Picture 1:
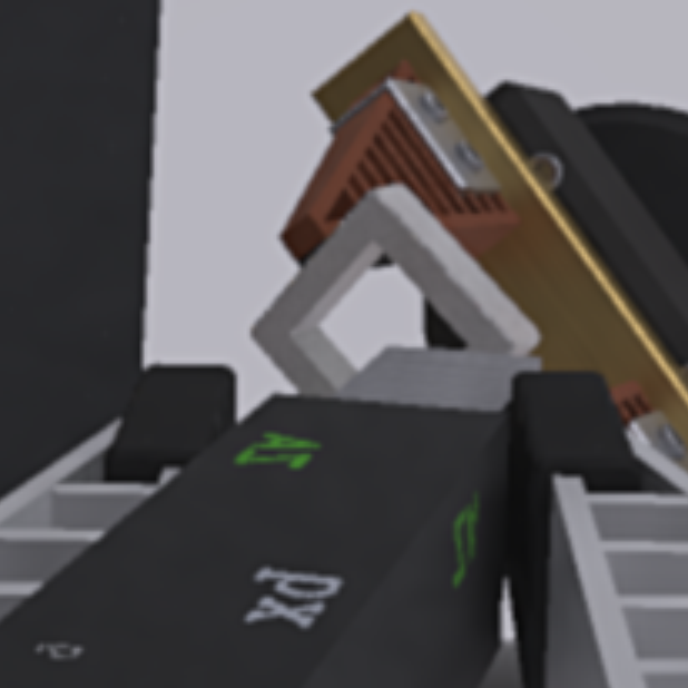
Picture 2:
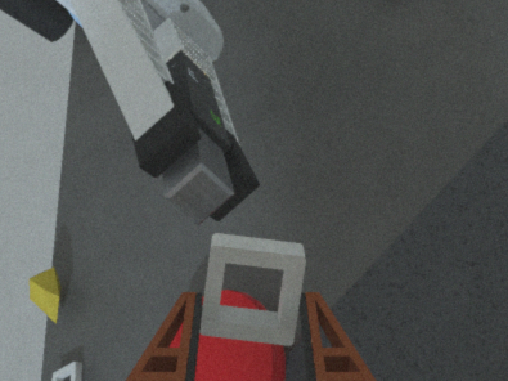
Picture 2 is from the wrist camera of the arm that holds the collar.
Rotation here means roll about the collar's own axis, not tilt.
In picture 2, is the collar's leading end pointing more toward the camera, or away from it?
away
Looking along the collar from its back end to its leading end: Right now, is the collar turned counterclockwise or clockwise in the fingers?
clockwise
